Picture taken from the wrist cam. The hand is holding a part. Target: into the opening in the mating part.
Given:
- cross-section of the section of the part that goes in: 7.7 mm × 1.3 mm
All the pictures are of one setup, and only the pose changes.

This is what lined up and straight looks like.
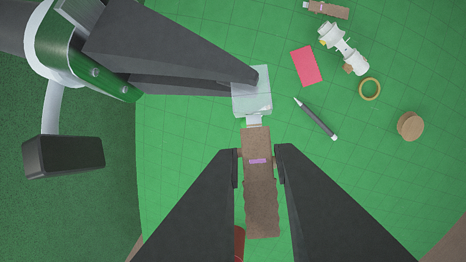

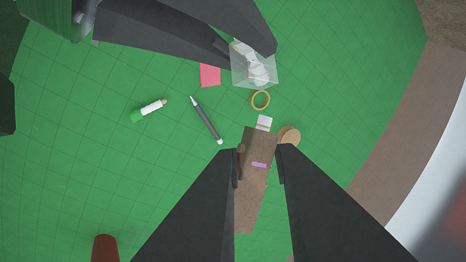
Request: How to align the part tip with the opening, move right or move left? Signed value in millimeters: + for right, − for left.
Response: -3.0
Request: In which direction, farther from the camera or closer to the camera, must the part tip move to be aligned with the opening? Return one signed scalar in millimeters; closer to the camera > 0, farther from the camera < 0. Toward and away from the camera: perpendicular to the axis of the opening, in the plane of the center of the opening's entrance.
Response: 4.2
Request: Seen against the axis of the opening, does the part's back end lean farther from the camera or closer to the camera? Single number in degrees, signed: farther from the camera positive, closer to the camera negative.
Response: 7.4
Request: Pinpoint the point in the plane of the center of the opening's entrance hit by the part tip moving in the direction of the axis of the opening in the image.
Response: [262, 86]

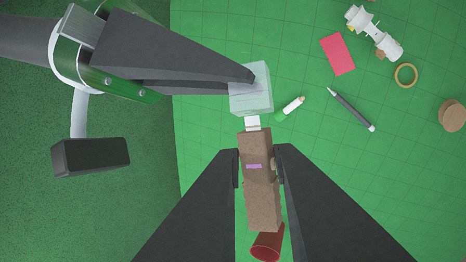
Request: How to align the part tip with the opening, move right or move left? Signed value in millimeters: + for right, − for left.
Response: 0.7
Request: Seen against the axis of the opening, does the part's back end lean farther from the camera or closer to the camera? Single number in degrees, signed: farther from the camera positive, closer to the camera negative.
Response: 14.1
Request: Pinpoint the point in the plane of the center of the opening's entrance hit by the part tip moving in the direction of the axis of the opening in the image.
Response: [251, 112]

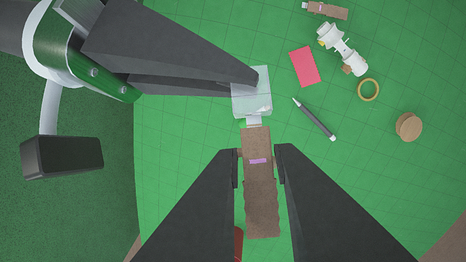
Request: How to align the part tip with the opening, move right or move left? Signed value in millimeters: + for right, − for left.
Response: -0.1
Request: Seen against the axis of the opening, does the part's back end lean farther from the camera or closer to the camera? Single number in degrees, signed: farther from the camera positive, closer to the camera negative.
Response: -0.2
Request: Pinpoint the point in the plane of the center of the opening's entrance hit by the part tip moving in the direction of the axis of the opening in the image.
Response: [253, 114]

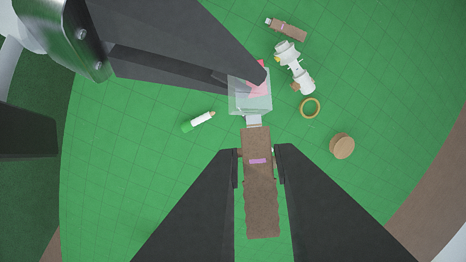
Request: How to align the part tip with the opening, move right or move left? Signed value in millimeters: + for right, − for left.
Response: -1.5
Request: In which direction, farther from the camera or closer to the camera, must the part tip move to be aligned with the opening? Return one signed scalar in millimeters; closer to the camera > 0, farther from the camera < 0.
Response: -1.0
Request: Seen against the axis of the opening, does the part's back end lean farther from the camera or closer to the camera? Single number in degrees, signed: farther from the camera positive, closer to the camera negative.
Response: 1.5
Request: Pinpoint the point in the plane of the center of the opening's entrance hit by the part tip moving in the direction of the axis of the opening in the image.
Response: [253, 111]

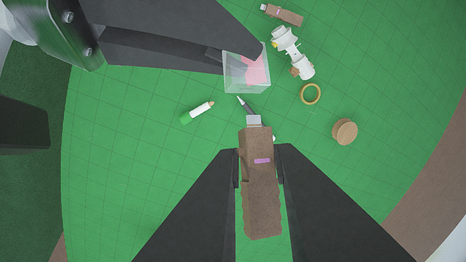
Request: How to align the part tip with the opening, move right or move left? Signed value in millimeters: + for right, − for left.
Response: -1.3
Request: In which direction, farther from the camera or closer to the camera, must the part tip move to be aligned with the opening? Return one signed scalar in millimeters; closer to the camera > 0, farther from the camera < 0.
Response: 8.1
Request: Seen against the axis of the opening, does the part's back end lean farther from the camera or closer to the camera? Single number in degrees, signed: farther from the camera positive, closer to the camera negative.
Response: 0.0
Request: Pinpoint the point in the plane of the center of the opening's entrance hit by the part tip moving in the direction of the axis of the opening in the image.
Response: [250, 94]

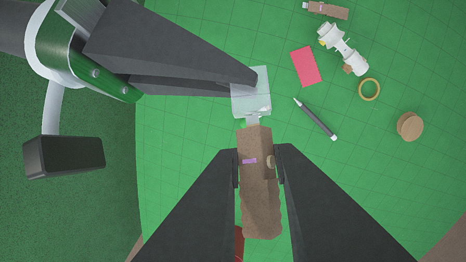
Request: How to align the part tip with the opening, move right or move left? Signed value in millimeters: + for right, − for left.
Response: 0.0
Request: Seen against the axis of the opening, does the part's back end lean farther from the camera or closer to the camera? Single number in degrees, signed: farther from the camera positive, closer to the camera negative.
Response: -2.8
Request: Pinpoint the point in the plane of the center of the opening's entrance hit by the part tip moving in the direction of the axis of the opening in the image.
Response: [252, 114]

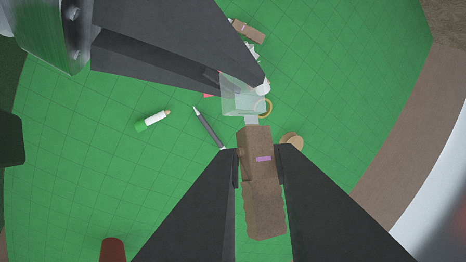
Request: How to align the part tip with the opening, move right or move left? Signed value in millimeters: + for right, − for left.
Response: -2.8
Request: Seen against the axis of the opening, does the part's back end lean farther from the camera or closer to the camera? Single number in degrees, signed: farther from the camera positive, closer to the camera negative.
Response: -4.6
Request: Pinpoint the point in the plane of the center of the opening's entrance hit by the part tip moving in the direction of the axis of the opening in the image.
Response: [249, 113]
